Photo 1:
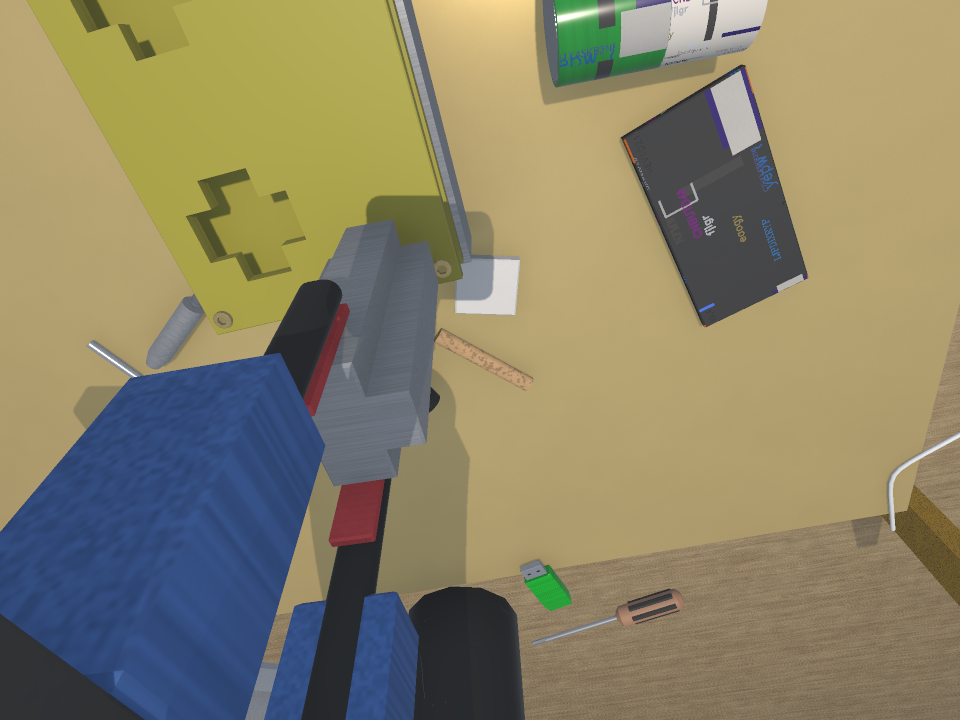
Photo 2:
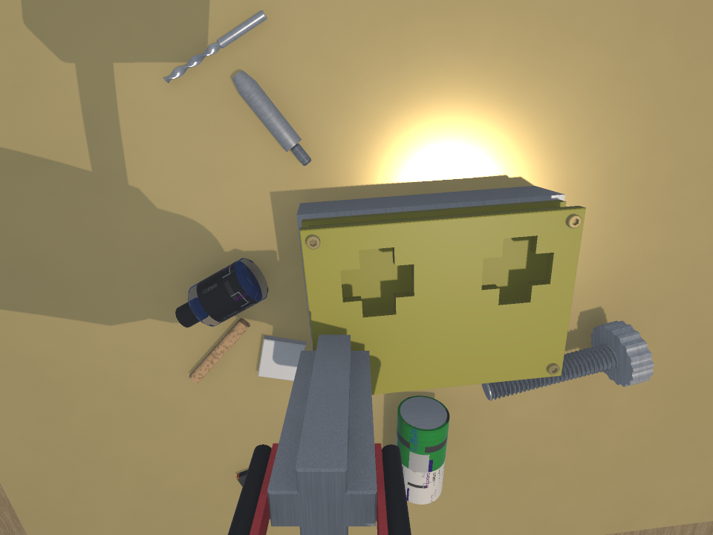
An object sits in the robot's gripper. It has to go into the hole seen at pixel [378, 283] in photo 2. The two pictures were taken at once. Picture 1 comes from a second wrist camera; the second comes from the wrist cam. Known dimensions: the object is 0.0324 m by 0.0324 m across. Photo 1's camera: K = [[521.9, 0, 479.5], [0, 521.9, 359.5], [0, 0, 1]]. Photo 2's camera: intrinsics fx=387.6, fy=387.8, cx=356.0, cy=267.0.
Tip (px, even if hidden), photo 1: (384, 270)
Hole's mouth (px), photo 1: (246, 228)
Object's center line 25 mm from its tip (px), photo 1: (374, 308)
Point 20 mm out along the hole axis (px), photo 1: (220, 249)
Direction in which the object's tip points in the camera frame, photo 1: [-0.03, -0.58, 0.81]
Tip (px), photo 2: (335, 363)
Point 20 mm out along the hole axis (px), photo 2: (384, 302)
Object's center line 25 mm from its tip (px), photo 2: (332, 397)
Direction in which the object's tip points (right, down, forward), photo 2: [0.00, -0.35, 0.94]
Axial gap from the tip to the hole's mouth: 3 mm
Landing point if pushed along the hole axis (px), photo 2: (335, 359)
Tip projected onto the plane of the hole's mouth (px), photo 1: (385, 266)

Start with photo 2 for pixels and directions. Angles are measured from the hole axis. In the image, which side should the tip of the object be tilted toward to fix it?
Left

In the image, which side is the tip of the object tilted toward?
Right

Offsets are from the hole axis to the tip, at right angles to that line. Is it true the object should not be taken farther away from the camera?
Yes

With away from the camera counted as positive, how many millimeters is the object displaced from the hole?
37 mm

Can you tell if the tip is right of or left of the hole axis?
Left

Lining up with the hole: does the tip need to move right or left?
Right

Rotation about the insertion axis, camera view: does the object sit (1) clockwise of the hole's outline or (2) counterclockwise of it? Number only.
1

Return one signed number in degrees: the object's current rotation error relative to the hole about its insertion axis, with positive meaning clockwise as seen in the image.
3

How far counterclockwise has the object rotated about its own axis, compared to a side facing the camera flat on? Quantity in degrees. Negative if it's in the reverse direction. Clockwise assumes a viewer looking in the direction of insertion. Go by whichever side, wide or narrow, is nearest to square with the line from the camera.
5
